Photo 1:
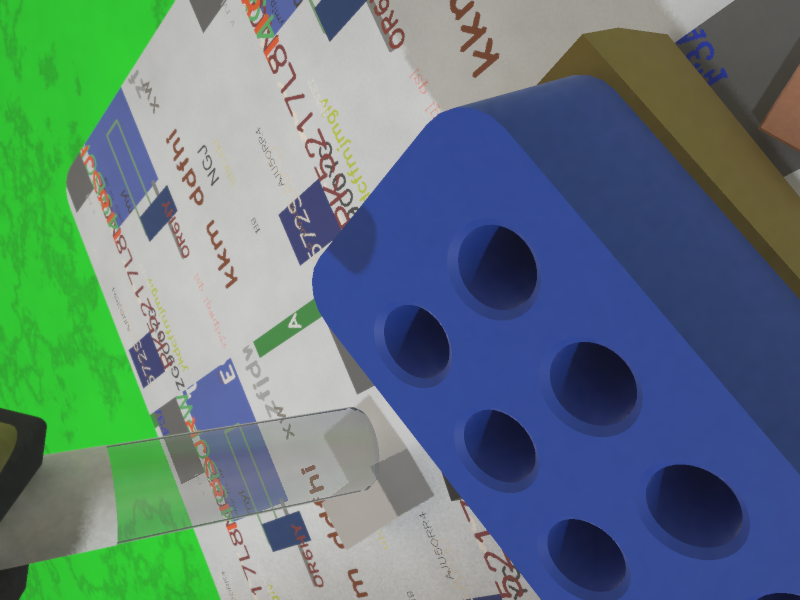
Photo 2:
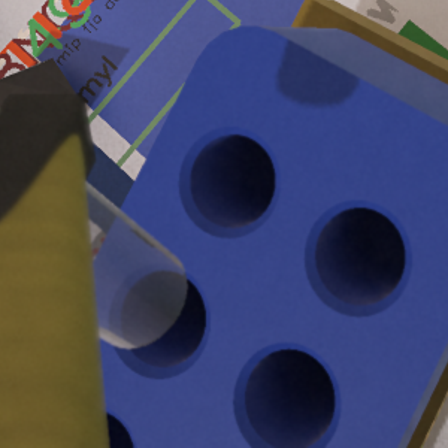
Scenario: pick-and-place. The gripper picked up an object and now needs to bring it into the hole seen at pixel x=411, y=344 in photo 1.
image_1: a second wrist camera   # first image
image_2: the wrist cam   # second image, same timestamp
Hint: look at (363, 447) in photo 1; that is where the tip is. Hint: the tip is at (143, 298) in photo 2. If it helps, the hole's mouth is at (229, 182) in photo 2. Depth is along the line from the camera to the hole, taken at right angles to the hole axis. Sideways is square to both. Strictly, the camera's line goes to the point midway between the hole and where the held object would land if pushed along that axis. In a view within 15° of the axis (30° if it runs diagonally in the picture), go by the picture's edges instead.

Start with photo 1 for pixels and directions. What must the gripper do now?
Swing the object's back end 24° down in the image and 16° closer to the camera, pivoting on its tip. Shift the object 0.9 cm up in the image and 0.6 cm farther from the camera. Then slide it straight in.
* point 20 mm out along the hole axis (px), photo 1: (341, 391)
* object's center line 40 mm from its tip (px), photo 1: (66, 502)
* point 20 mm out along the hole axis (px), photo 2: (171, 202)
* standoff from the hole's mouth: 2.8 cm
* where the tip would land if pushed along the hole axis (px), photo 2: (229, 253)
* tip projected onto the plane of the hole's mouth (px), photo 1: (461, 371)
